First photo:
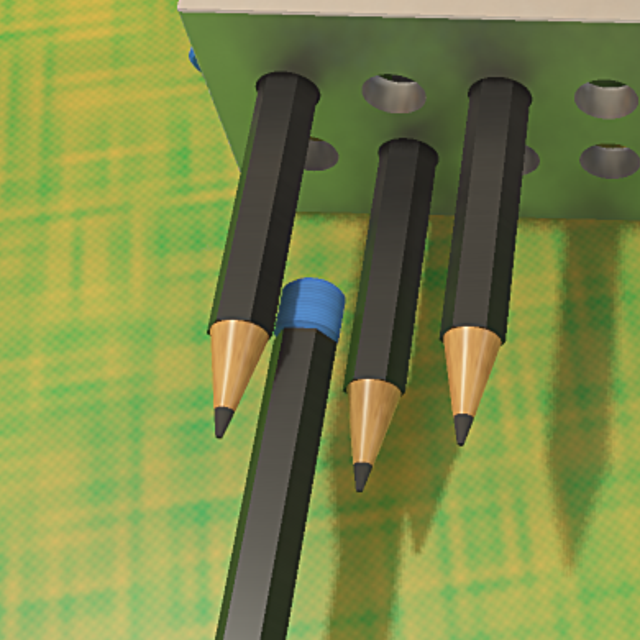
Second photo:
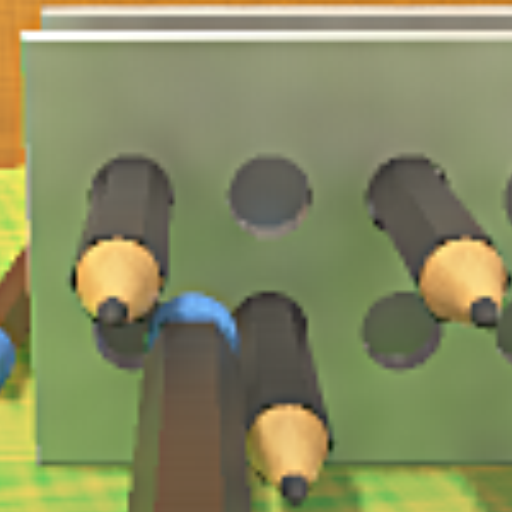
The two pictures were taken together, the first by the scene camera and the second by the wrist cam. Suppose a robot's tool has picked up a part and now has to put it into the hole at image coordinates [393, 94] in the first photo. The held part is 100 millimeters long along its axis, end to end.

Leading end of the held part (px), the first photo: (314, 291)
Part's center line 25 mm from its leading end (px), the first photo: (290, 421)
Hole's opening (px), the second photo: (270, 197)
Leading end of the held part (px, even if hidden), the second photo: (192, 336)
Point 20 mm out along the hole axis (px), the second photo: (277, 226)
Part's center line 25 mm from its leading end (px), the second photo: (191, 397)
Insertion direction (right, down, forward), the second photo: [0.00, -0.36, 0.93]
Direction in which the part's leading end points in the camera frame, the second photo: [0.01, -0.36, 0.93]
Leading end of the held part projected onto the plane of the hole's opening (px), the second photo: (191, 270)
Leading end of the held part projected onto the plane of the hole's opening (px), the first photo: (343, 126)

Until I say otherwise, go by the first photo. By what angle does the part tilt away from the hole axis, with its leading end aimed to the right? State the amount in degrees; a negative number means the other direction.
0

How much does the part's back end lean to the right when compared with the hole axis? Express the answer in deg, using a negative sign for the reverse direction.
0

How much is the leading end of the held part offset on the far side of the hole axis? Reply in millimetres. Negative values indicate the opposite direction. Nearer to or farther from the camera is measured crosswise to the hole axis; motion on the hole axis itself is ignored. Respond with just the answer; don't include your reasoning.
+12.6

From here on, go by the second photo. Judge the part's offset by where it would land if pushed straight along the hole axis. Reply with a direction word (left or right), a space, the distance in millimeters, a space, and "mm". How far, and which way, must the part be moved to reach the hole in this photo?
right 10.7 mm
